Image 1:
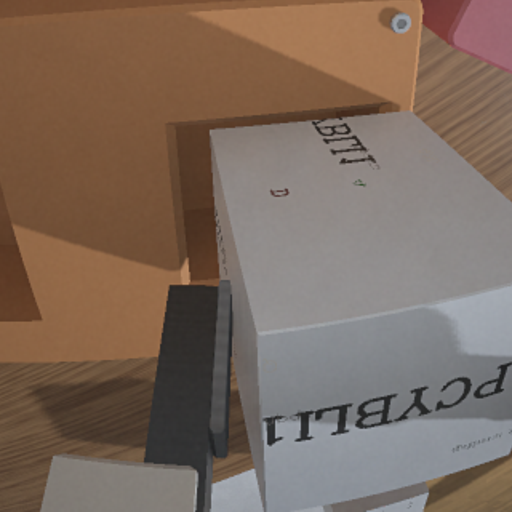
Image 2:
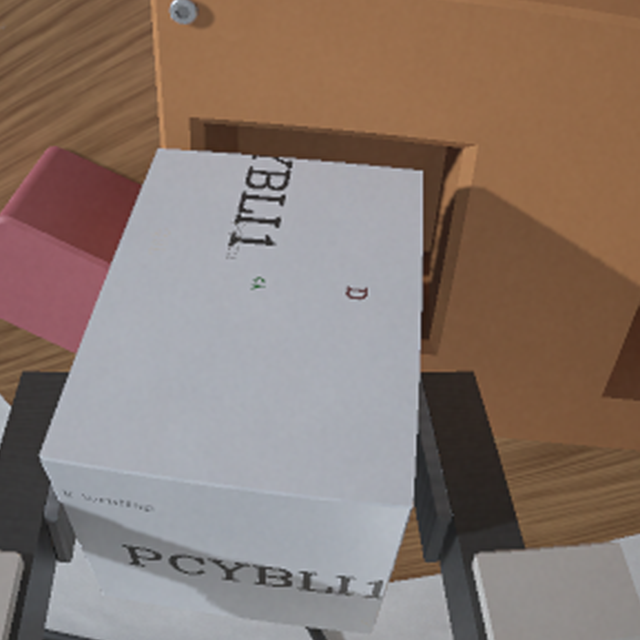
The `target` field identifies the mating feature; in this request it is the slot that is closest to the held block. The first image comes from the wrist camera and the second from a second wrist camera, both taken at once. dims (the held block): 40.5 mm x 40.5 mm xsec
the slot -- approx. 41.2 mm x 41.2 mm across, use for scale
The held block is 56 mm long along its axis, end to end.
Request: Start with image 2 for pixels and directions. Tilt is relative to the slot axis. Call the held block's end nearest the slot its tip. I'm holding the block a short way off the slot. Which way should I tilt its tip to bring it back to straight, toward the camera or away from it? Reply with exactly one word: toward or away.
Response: away
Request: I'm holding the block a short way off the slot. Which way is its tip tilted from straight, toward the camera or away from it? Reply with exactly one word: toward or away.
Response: toward
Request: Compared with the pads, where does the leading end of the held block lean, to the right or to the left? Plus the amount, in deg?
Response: Right, 9.4 deg
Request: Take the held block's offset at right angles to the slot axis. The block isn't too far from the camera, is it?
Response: Yes, it is.
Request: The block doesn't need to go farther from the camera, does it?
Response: No, it doesn't.
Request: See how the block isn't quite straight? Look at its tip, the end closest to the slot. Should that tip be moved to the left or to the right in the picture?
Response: Right
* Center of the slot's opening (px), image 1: (281, 206)
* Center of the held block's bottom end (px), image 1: (312, 209)
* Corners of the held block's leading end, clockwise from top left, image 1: (209, 129), (409, 110), (395, 270), (221, 296)
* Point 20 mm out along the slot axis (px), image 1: (304, 270)
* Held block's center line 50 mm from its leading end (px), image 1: (398, 383)
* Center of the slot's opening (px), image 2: (325, 245)
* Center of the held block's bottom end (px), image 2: (287, 253)
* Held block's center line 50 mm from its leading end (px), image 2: (236, 521)
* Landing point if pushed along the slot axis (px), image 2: (290, 243)
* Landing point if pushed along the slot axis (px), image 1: (309, 201)
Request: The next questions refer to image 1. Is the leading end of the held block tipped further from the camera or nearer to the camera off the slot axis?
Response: Further
